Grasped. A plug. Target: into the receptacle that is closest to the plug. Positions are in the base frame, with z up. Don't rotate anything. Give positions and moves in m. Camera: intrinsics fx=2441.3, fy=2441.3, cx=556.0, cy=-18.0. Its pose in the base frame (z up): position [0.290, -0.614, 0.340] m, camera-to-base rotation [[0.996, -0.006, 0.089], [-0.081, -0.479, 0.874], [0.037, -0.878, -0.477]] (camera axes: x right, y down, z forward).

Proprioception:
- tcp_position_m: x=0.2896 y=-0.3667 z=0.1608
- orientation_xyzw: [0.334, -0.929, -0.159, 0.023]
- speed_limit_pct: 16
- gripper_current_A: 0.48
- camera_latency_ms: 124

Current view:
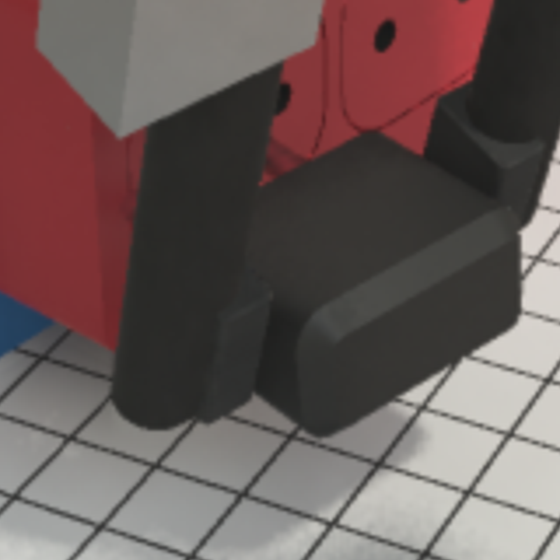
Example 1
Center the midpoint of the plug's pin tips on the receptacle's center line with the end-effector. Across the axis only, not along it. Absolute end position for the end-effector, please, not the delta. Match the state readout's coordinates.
x=0.2960 y=-0.3593 z=0.1620
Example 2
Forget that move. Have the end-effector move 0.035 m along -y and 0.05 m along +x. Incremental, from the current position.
x=0.0500 y=-0.0350 z=0.0000
